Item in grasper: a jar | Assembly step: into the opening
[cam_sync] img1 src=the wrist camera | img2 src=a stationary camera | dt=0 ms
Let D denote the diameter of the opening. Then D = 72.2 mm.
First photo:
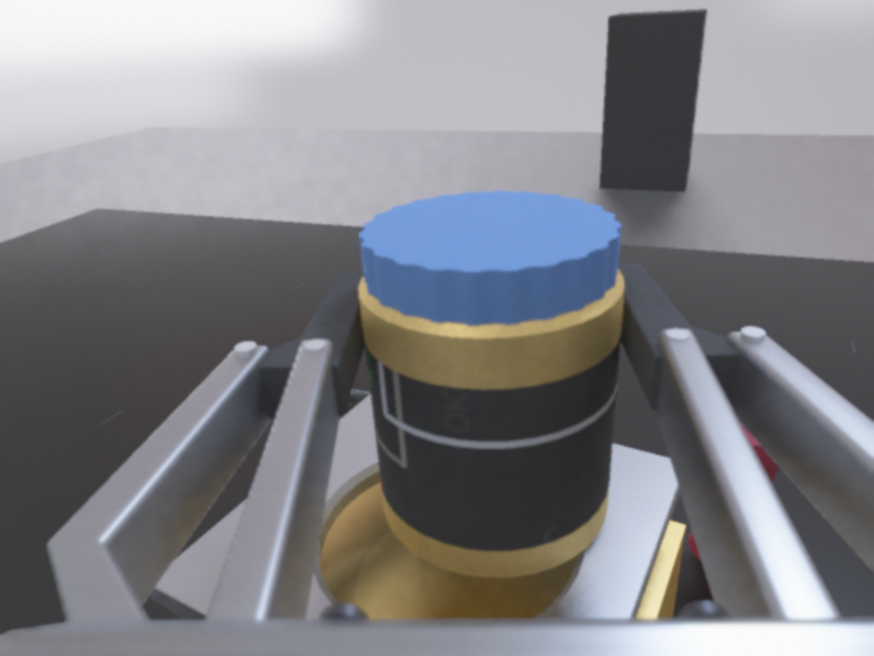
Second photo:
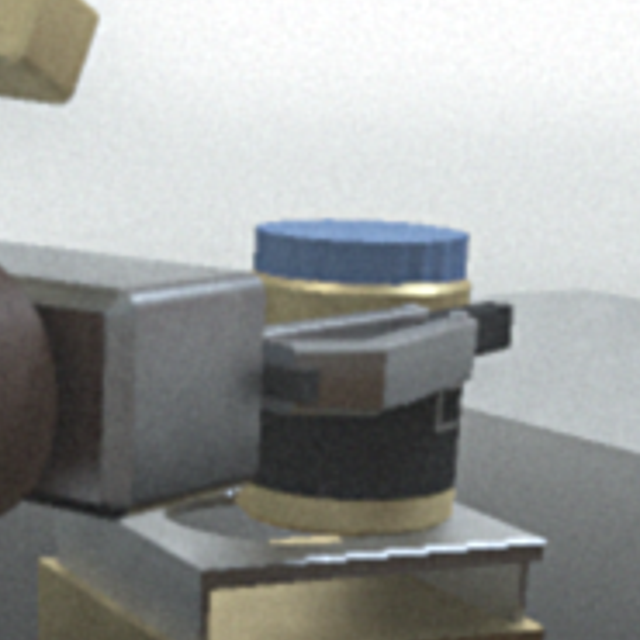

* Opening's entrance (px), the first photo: [446, 527]
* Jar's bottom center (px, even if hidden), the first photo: [493, 496]
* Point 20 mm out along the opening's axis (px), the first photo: [443, 470]
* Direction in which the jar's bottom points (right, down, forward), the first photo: [0.05, 0.90, 0.43]
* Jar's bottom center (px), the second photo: [343, 511]
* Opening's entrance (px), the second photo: [283, 511]
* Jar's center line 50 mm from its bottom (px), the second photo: [354, 346]
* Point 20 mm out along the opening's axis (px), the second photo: [286, 446]
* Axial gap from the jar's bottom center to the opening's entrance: 0.1 mm
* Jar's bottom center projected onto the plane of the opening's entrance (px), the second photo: [343, 512]
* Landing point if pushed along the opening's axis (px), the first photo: [493, 496]
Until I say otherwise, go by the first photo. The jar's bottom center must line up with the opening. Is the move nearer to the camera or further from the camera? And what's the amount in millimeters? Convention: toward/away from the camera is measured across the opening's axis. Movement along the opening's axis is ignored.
Nearer, 12.3 mm
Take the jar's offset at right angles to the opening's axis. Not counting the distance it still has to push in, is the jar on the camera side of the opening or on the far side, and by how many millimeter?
On the far side, 12.3 mm.
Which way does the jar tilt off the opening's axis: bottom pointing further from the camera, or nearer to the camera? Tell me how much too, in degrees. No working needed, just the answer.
0°
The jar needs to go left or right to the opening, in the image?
Left
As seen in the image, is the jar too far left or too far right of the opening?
Too far right
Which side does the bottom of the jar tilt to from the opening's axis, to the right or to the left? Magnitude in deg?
0°
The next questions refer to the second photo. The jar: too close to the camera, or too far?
Too far
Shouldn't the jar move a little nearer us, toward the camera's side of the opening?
Yes
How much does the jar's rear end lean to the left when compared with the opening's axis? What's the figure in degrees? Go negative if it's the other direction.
0
